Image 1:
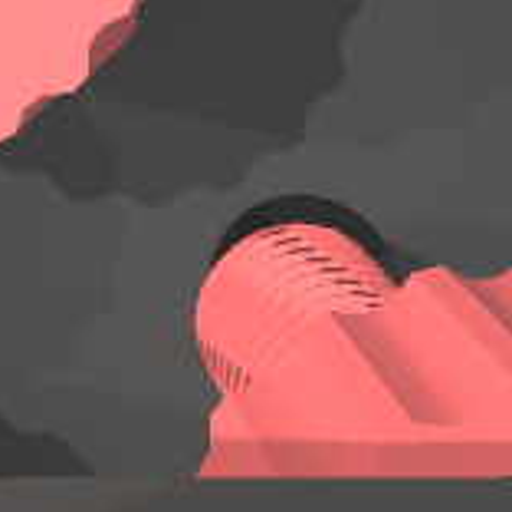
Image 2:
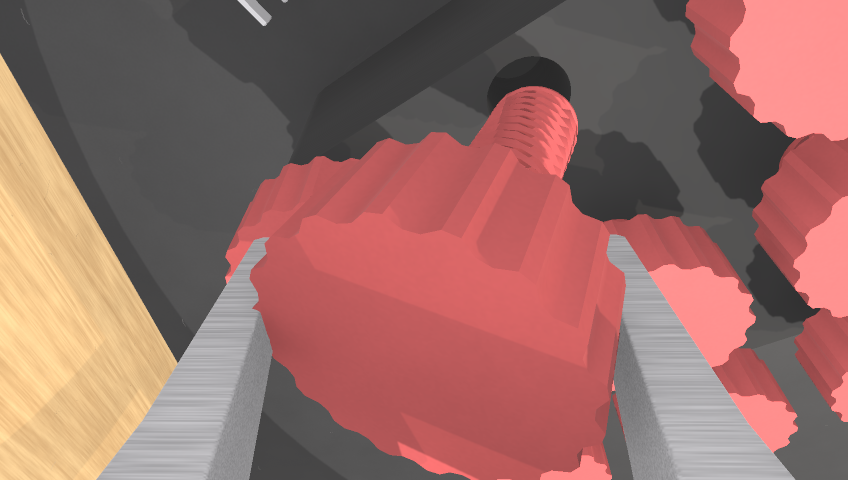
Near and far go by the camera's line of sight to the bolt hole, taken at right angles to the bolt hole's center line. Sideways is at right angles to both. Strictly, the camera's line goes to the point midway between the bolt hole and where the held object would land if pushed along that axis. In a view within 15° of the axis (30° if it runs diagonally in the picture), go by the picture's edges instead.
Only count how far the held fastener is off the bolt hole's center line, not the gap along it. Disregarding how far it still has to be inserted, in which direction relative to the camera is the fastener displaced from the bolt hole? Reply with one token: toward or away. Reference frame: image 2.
away

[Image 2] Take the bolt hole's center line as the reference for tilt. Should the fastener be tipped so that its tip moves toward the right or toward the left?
Its tip should move toward the left.

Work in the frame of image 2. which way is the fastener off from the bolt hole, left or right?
left
